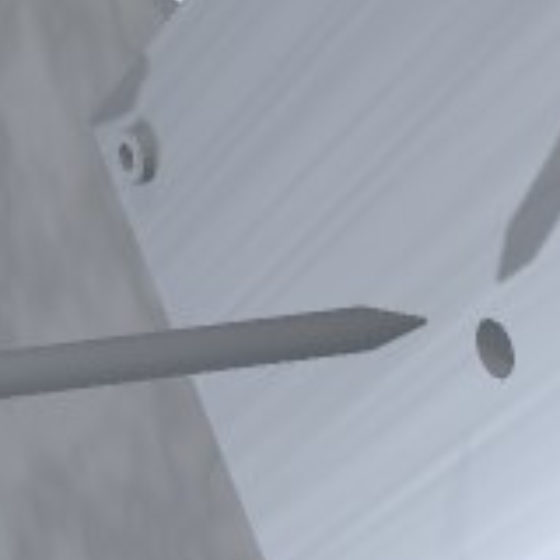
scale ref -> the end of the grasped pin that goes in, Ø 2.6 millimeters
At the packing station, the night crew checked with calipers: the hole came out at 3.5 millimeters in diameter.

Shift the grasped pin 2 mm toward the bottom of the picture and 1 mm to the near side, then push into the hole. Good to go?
No. Tilt the grasped pin's back end 4° toward the bottom of the picture and 3° to the near side, pivoting on its leading end. Then make that move, and push it straight in.
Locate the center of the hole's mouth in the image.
(494, 348)
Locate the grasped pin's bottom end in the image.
(425, 321)
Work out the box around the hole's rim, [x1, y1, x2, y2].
[476, 318, 514, 379]
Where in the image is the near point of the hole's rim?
(512, 345)
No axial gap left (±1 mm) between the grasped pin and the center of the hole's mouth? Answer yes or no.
no
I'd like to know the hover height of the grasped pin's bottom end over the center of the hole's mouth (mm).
4 mm
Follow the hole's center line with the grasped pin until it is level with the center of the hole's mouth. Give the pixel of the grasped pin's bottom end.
(475, 310)
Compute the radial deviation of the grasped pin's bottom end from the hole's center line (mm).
3 mm
